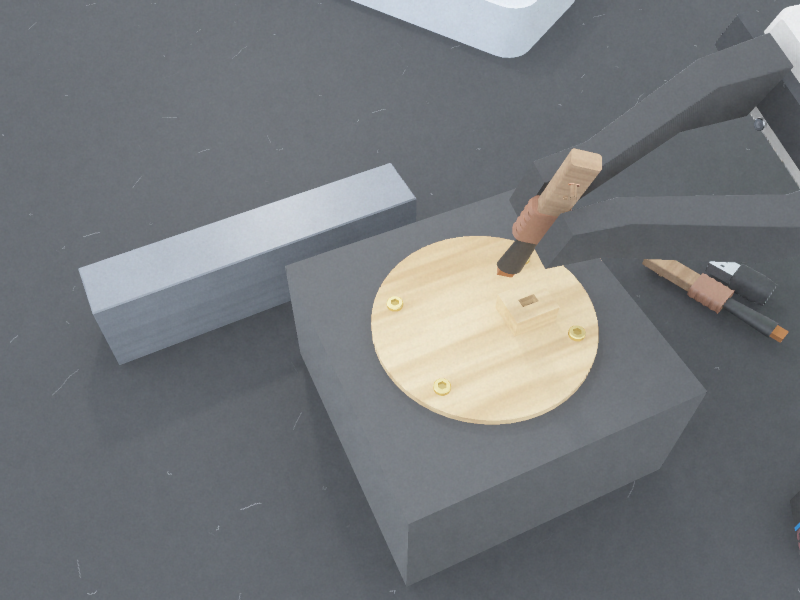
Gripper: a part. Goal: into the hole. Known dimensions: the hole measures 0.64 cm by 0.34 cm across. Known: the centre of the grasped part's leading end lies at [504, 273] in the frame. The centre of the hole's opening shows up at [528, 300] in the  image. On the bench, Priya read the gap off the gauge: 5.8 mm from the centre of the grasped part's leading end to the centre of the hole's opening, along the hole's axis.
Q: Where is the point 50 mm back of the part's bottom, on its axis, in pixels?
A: [560, 196]
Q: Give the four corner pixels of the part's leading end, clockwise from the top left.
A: [496, 268], [512, 271], [511, 278], [496, 274]
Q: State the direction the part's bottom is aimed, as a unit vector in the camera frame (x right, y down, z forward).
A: [-0.20, 0.41, 0.89]
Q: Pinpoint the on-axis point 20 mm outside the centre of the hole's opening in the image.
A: [536, 263]
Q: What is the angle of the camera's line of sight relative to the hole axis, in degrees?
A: 38°
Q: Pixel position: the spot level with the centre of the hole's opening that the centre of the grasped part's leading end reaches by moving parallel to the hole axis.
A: [502, 283]
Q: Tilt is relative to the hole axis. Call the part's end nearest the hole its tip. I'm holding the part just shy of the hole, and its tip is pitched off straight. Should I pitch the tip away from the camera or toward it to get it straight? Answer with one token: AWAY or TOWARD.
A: TOWARD
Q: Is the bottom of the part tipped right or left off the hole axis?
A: left
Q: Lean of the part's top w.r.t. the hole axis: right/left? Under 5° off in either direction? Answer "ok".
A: right
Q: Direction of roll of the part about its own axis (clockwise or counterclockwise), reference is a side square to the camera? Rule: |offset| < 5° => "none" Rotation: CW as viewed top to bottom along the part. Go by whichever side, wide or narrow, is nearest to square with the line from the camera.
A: counterclockwise
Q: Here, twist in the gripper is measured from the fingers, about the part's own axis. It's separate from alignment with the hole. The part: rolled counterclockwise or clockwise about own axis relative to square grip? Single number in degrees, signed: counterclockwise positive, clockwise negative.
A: -30
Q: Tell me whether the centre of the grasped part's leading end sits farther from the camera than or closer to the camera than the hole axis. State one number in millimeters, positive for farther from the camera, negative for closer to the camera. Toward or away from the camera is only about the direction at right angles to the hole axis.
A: 5.3
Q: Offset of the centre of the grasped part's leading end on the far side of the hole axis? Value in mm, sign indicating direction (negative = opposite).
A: 5.3
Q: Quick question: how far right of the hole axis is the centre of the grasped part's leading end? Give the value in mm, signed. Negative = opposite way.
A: -9.9
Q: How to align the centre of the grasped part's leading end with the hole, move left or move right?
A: right
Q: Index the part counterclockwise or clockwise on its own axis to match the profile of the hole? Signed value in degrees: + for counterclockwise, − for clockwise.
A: 30
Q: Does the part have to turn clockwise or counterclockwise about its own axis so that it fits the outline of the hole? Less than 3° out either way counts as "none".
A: counterclockwise
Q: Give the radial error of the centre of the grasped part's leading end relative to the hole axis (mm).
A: 11.2 mm
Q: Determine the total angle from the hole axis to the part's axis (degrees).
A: 17°
